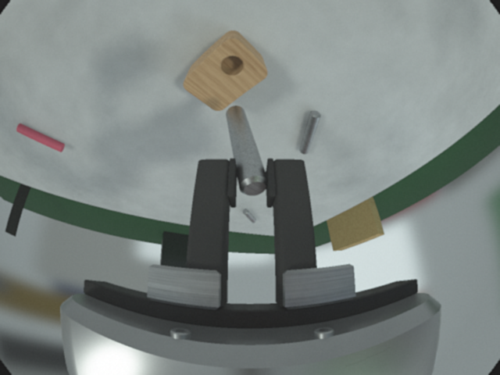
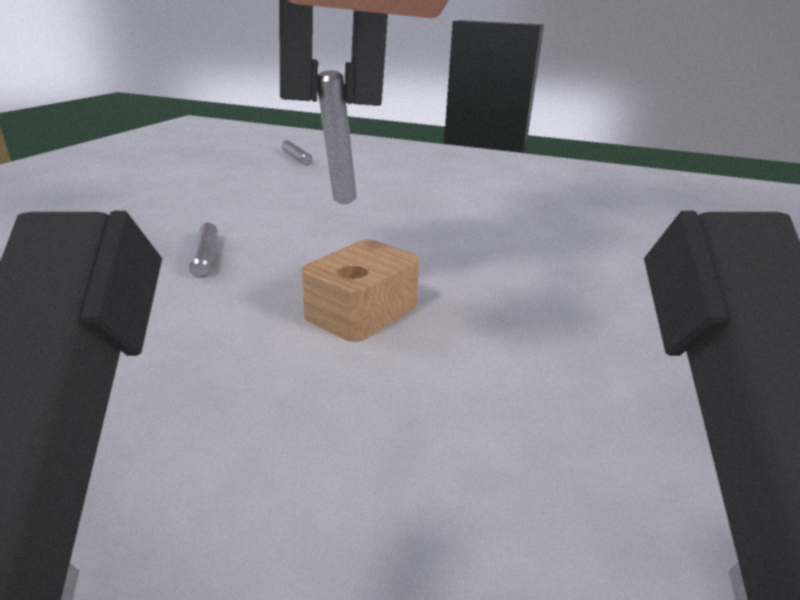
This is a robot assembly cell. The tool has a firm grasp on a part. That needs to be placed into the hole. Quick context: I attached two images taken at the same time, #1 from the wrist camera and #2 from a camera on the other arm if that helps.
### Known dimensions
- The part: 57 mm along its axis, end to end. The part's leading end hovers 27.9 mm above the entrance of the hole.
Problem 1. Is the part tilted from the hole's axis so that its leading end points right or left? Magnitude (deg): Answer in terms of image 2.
Right, 6°

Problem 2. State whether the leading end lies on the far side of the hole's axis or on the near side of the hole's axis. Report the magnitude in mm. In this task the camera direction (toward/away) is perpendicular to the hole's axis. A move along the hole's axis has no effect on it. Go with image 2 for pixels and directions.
Far side, 18 mm

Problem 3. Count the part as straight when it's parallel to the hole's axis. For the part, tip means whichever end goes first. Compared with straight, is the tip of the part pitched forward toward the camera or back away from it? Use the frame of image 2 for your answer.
The tip is pitched back away from the camera.

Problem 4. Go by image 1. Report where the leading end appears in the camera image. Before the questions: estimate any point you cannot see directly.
(235, 112)

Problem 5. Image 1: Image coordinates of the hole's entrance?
(232, 66)

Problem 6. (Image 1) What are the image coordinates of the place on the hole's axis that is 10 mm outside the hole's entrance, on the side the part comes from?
(231, 72)

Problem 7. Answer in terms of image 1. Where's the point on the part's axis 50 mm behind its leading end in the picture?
(251, 175)

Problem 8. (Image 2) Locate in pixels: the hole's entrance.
(352, 271)

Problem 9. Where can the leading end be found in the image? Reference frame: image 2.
(345, 200)

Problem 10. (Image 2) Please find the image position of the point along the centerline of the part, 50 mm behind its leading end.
(331, 90)

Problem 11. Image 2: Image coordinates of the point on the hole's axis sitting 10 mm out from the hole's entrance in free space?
(352, 251)

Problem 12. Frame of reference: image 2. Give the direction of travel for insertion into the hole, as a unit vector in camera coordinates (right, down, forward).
[-0.04, 0.88, 0.48]

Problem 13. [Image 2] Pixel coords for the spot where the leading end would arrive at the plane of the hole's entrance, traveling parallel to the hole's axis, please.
(345, 254)

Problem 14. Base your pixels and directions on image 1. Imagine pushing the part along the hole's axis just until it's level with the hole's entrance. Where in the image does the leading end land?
(234, 89)

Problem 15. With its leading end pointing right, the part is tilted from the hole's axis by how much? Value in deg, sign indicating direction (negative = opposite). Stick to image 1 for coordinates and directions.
-7

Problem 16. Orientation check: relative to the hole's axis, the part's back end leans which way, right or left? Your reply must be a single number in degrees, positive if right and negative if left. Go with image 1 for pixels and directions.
7

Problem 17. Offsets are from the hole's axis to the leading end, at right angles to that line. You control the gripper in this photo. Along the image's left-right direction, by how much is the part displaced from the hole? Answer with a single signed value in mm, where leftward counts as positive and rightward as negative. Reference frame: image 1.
-2 mm

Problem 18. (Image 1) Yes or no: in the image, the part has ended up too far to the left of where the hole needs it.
No
